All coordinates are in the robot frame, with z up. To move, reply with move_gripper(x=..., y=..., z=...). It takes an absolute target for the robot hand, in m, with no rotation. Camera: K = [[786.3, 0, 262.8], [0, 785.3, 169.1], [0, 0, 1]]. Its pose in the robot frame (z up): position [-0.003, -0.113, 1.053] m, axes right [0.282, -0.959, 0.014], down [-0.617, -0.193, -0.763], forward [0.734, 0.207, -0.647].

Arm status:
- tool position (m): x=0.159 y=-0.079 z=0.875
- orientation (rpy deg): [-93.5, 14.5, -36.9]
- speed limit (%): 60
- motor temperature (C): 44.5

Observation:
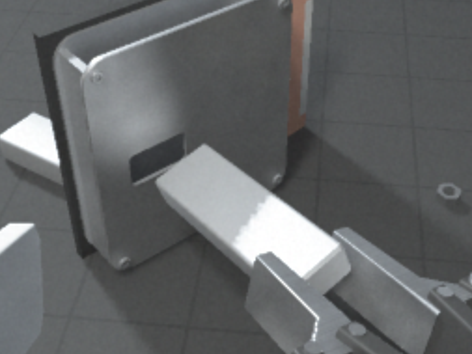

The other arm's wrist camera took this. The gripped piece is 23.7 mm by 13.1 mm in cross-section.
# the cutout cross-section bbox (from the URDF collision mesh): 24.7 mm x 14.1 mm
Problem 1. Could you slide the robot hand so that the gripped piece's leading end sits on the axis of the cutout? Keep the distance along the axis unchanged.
move_gripper(x=0.155, y=-0.076, z=0.879)
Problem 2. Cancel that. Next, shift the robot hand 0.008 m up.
move_gripper(x=0.159, y=-0.079, z=0.883)
